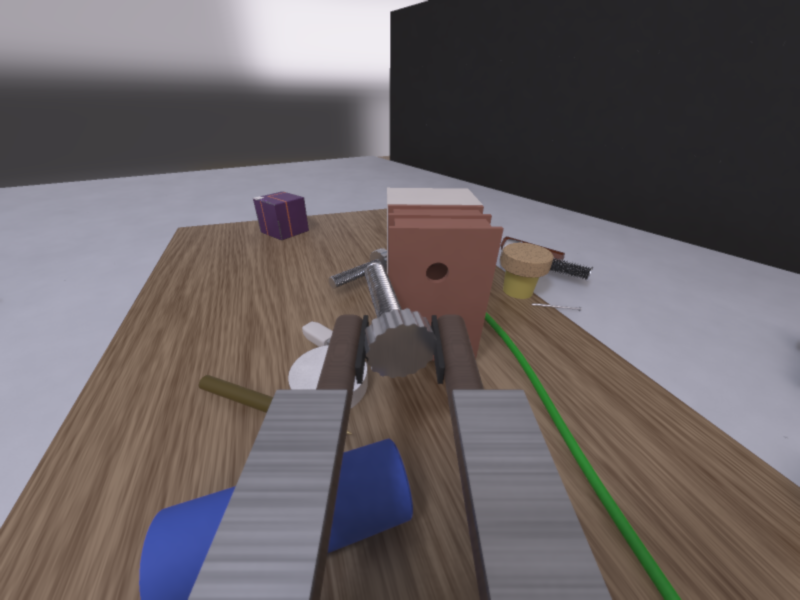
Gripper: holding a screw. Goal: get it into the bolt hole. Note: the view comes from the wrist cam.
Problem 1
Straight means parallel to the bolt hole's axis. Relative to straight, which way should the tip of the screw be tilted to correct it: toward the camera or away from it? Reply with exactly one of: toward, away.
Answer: away
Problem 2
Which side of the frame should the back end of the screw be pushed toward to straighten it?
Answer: Left
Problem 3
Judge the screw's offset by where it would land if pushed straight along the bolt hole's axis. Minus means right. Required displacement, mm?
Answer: -35 mm
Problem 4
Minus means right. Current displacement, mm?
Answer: 35 mm
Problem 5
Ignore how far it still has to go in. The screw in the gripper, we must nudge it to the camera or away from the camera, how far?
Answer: Away from the camera, 7 mm.
